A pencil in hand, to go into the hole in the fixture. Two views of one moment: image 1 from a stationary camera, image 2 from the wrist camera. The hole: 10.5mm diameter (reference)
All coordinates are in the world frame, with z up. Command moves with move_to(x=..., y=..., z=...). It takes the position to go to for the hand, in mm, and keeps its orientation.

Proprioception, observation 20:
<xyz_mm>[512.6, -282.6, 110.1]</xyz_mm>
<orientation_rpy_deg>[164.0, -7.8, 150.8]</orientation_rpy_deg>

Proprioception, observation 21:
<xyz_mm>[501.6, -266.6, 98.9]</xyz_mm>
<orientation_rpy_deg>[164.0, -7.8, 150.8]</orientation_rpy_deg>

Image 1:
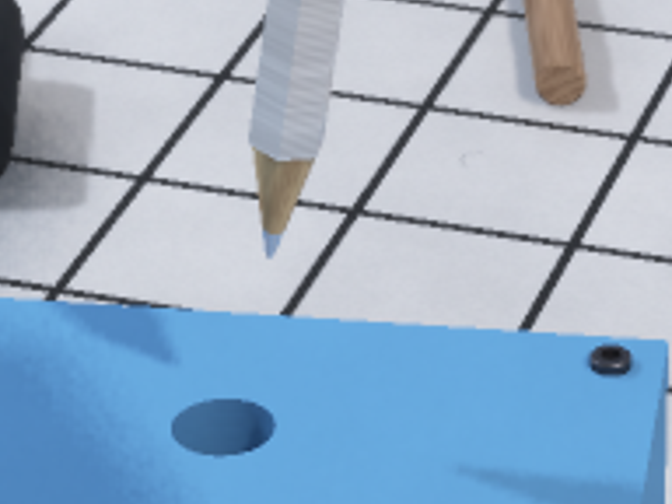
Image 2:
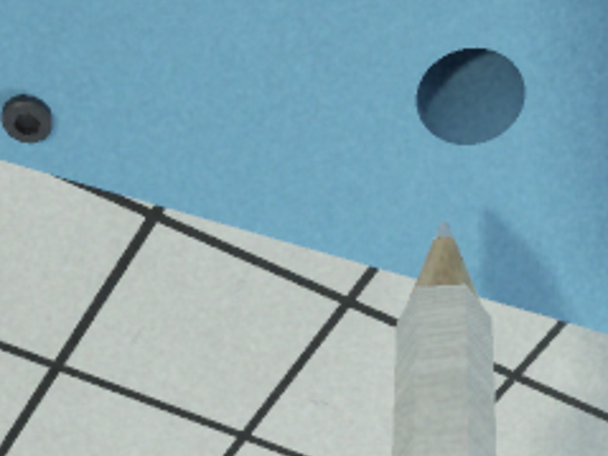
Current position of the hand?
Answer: [501.6, -266.6, 98.9]

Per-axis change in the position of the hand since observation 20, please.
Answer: [-11.0, 16.0, -11.2]

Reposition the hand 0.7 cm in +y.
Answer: move_to(x=501.6, y=-259.6, z=98.9)
